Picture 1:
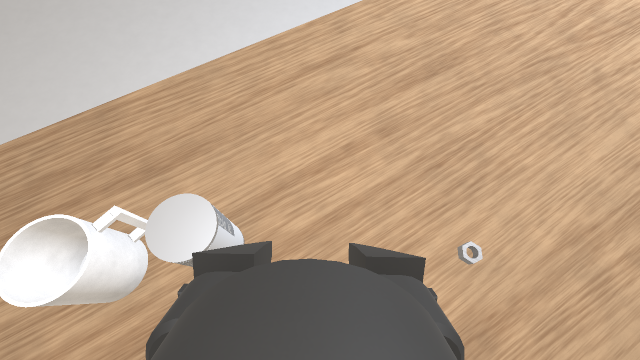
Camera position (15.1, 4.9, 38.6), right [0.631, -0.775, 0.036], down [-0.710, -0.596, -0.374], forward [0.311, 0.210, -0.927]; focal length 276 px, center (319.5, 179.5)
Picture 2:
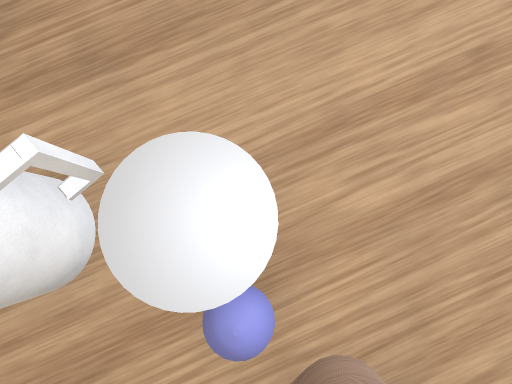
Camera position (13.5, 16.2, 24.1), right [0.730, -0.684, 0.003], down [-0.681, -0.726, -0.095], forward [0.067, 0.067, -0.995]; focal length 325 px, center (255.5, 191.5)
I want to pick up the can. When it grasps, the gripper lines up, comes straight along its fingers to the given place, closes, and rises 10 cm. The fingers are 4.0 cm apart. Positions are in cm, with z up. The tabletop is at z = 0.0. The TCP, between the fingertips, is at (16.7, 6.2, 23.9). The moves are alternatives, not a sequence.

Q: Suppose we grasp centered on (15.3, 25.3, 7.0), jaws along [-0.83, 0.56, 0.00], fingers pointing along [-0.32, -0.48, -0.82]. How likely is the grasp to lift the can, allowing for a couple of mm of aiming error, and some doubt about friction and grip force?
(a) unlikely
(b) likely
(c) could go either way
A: a

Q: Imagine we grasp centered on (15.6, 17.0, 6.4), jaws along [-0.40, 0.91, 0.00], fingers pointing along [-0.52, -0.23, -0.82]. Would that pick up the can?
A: No.
